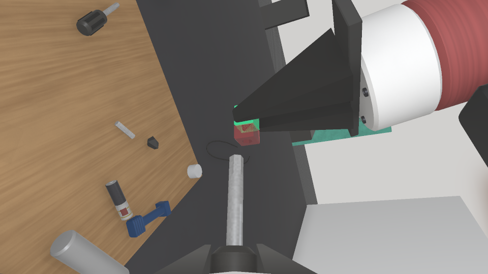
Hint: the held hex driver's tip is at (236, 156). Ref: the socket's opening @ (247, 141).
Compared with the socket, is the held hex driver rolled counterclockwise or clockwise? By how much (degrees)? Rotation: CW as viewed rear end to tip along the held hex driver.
Hard to tell from this view: probably between 29° clockwise and 4° counterclockwise. A closer look or another angle would help.
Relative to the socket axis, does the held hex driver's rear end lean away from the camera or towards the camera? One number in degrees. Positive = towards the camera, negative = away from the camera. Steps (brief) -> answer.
If it were straight, the held hex driver would be seen about 70° from end-on
It's seen about 63° from end-on
Its rear end leans 70 - 63 = 7° towards the camera, so its tip points away from the camera
=> 7
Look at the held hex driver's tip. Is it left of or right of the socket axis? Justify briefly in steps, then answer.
Tip at (236, 156), socket at (247, 141)
Gap along the axis ≈ 24.2 mm
Pushed straight in, it lands at (236, 112)
Its miss has a component of 10.2 px left
Scale that way ≈ 1.75 px/mm
Offset = 10.2 / 1.75 = 5.8 mm
=> left
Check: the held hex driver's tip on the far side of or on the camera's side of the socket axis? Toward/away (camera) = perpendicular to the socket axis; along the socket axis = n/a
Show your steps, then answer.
Tip at (236, 156), socket at (247, 141)
Gap along the axis ≈ 24.2 mm
Pushed straight in, it lands at (236, 112)
Its miss has a component of 28.9 px towards the camera
Scale that way ≈ 0.74 px/mm
Offset = 28.9 / 0.74 = 39.1 mm
=> camera's side
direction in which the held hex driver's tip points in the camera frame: [0.00, -0.86, 0.52]
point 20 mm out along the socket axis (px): (247, 171)
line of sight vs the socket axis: 67°
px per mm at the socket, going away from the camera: 0.6
